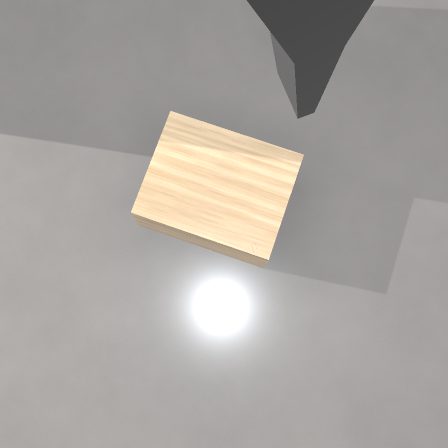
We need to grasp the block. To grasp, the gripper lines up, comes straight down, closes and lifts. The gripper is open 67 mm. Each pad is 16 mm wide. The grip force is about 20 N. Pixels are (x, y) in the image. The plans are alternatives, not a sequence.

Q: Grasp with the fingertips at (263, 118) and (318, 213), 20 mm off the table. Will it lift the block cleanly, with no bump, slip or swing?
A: No

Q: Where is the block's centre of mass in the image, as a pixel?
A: (218, 191)

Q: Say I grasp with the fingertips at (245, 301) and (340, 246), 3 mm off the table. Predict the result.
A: The fingers miss it, and close on air.
